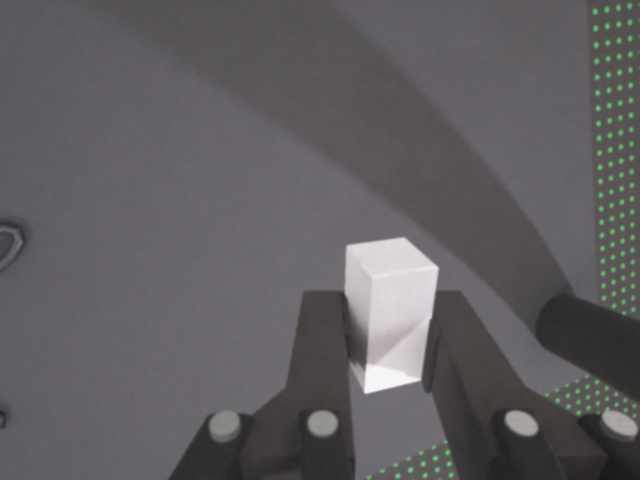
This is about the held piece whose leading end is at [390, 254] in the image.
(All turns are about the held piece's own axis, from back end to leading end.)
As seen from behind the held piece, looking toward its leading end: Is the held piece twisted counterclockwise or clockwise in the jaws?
Clockwise
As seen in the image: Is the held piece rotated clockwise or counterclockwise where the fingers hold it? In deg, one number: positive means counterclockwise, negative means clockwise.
17
